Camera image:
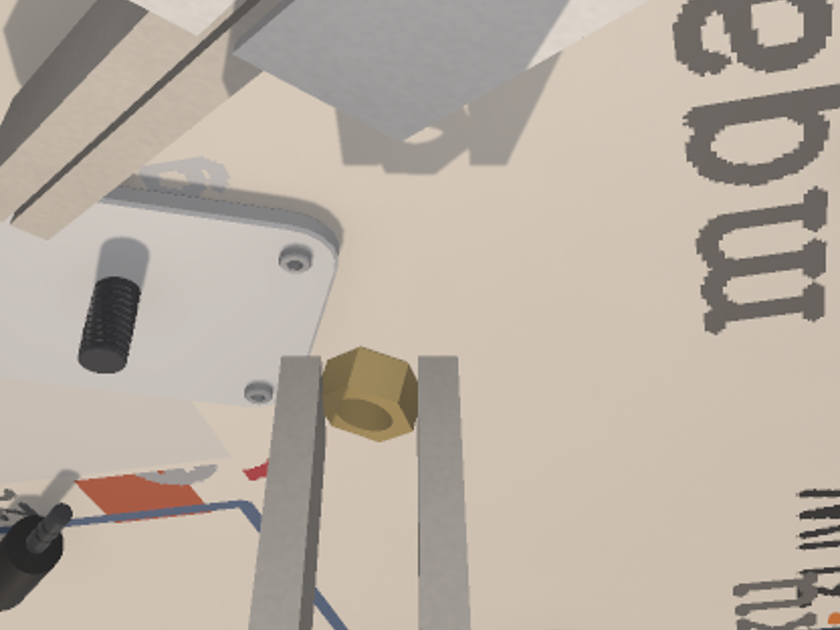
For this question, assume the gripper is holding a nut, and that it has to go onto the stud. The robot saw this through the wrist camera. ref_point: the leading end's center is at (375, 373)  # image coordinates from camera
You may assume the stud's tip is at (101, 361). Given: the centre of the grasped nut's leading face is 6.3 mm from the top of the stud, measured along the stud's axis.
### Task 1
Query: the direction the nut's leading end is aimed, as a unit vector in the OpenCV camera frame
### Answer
[0.23, -0.68, 0.70]
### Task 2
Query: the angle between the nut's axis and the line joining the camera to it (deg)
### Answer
61
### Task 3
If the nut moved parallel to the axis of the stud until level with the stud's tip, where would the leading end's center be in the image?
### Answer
(377, 324)
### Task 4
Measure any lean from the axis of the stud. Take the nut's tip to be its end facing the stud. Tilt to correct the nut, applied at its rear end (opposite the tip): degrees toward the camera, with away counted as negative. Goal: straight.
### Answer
2°
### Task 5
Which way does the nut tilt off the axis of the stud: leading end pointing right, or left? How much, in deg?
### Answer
13° right
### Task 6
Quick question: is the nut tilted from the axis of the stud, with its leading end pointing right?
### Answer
yes
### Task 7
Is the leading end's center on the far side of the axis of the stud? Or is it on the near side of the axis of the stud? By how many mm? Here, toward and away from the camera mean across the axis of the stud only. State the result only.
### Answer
13.6 mm to the near side
